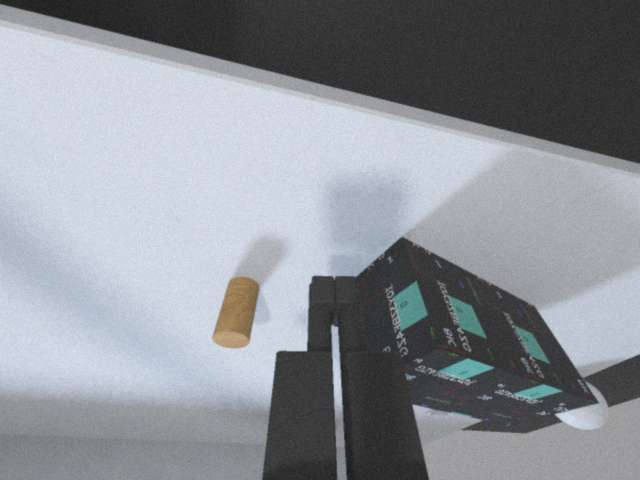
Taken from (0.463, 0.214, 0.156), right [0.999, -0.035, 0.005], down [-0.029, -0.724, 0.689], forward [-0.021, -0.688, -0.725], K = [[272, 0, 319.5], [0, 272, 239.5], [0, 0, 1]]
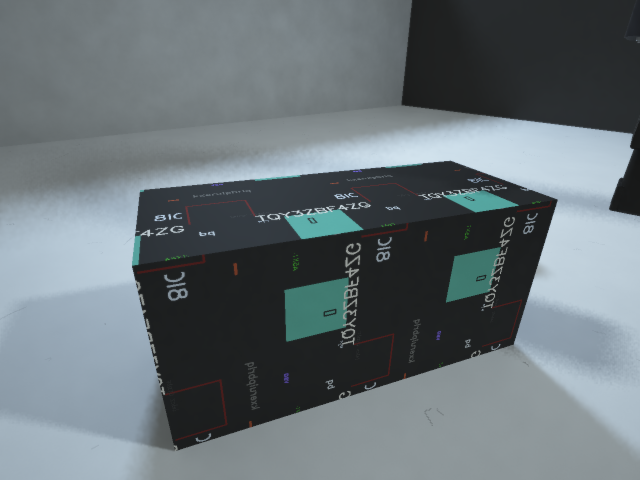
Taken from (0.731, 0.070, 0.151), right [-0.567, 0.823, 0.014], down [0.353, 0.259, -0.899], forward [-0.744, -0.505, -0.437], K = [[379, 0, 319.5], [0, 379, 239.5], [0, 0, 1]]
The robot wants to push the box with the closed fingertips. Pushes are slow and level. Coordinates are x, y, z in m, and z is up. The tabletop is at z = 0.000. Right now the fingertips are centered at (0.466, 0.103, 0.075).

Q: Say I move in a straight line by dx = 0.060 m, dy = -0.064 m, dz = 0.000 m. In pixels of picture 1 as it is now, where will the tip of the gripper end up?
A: (425, 345)

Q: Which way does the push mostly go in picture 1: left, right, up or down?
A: right

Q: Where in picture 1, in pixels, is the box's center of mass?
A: (460, 340)

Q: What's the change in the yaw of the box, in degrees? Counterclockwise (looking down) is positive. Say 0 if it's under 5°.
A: 0
